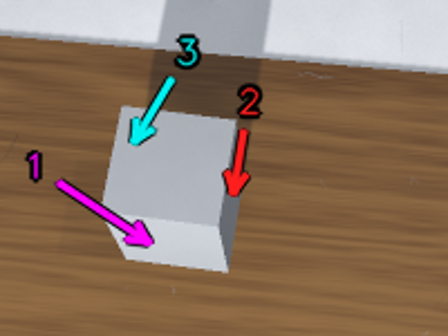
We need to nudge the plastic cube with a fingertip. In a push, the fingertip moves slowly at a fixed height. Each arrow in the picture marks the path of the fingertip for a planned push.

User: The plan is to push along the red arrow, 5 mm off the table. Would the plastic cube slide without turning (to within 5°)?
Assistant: No.

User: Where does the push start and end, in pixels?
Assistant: From (243, 132) to (233, 192)
